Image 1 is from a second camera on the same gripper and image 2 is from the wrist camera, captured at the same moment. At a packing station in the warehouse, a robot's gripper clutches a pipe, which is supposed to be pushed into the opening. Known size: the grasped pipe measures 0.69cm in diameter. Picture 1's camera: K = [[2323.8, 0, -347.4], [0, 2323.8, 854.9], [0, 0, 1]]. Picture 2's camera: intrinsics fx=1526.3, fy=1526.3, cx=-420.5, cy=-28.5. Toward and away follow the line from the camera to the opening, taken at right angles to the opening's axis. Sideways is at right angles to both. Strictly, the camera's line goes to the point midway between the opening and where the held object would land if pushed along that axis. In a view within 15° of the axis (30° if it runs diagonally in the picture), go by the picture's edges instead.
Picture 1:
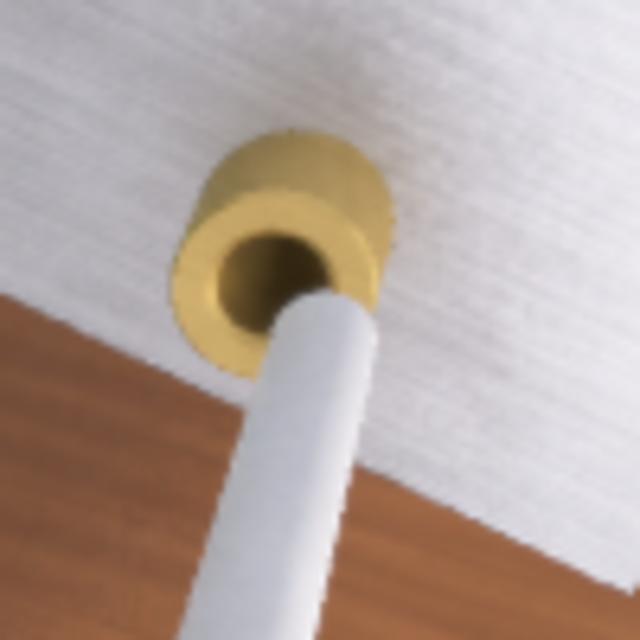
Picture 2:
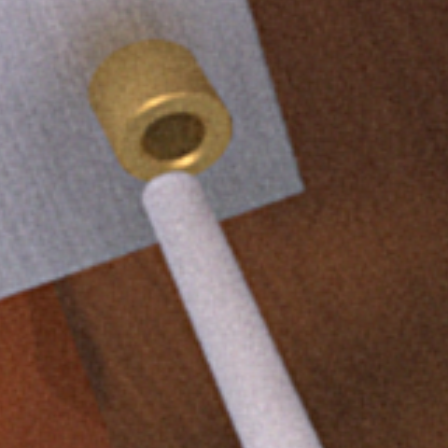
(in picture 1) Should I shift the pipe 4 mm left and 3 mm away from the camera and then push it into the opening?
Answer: No. Swing the pipe's back end 3 deg away from the camera, pivoting on its leading end. Then make that move, and push it straight in.
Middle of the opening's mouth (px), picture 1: [270, 290]
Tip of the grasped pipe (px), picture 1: [323, 341]
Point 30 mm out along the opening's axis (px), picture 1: [202, 489]
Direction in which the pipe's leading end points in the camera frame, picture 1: [0.32, -0.55, 0.77]
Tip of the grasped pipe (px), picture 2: [171, 193]
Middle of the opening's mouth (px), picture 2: [175, 140]
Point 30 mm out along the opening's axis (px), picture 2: [272, 311]
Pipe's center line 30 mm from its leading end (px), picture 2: [257, 391]
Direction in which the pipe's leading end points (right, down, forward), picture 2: [0.03, -0.56, 0.83]
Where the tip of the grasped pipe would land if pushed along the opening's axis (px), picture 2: [137, 130]
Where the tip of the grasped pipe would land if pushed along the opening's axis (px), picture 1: [345, 267]

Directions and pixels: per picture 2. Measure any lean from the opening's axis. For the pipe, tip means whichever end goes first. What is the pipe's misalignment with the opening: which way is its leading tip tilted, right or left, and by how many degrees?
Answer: Right, 4 degrees

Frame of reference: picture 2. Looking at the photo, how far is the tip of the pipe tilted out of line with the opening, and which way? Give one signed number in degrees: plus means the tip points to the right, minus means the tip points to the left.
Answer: 4°
